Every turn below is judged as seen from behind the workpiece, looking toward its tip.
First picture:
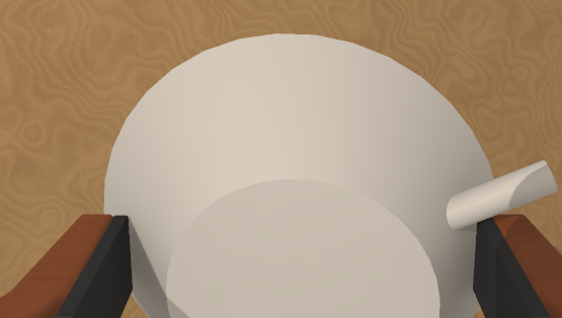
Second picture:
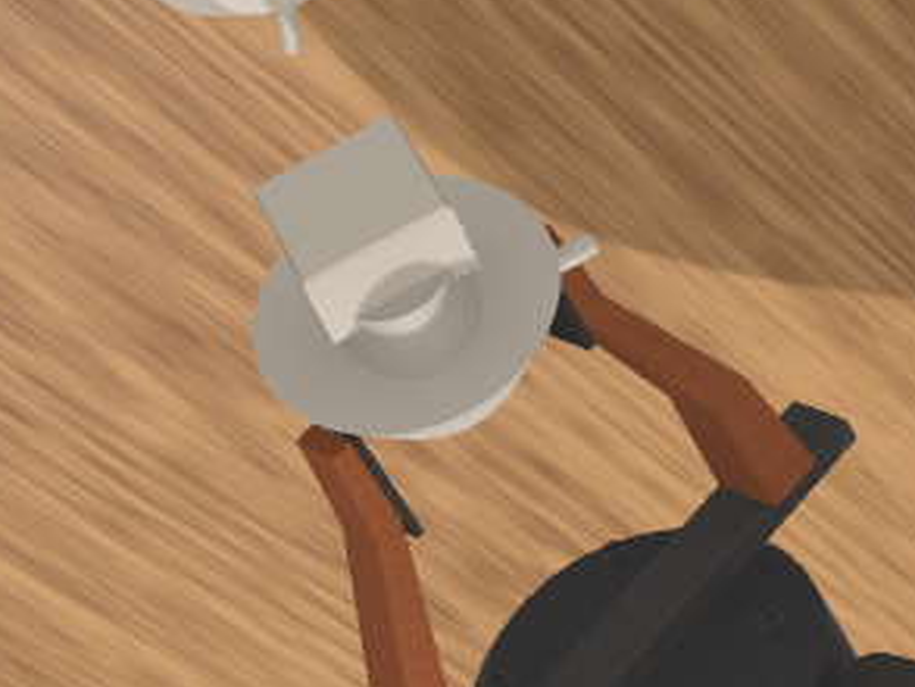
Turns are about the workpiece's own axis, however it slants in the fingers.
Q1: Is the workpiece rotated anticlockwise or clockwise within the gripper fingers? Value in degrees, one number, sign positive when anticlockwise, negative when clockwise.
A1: 25
